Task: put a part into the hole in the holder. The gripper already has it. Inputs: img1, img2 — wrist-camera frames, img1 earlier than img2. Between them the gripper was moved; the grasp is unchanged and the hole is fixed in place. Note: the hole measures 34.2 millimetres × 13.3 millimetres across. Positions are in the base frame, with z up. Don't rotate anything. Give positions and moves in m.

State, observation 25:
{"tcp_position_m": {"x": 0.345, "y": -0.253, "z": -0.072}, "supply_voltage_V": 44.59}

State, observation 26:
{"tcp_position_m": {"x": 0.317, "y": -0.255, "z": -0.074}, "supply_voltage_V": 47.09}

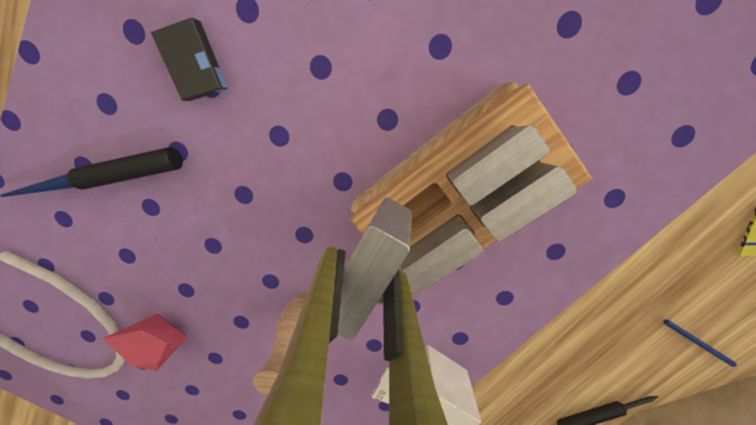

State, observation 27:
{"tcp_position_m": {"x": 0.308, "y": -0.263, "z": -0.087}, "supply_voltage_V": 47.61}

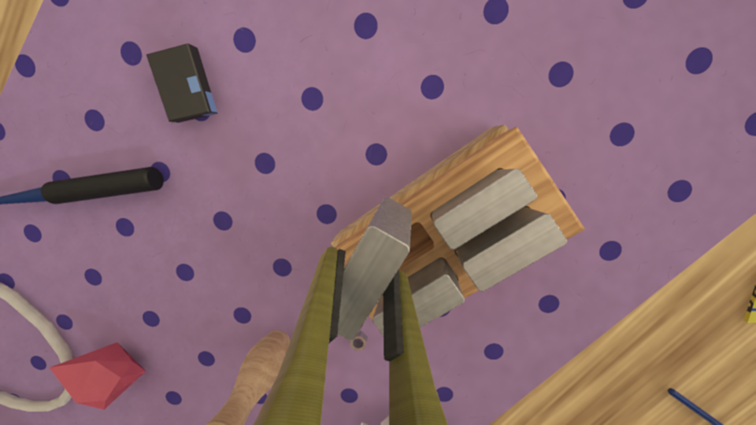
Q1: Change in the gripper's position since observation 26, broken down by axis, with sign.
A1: {"x": -0.009, "y": -0.008, "z": -0.013}
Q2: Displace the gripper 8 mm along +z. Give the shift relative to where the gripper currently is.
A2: {"x": 0.000, "y": 0.000, "z": 0.008}
